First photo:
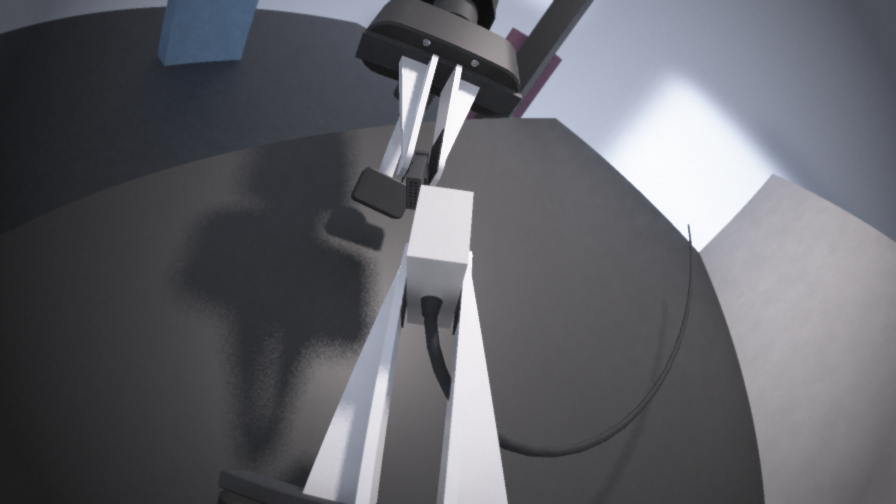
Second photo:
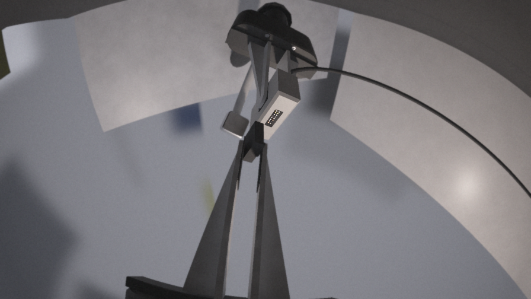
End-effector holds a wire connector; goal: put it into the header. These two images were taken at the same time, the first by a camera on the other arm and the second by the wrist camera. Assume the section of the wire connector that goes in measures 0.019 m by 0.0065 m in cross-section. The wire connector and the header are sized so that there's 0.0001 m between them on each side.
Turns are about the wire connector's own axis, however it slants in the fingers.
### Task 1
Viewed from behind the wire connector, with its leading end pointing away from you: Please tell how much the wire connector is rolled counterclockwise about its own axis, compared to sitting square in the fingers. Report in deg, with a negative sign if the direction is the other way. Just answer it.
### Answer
-20

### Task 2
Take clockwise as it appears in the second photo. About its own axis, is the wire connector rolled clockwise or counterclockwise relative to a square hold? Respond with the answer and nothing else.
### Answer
Clockwise

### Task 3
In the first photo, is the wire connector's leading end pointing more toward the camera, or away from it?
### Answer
Toward

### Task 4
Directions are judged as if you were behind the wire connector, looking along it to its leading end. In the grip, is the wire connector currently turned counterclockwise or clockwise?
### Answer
Clockwise
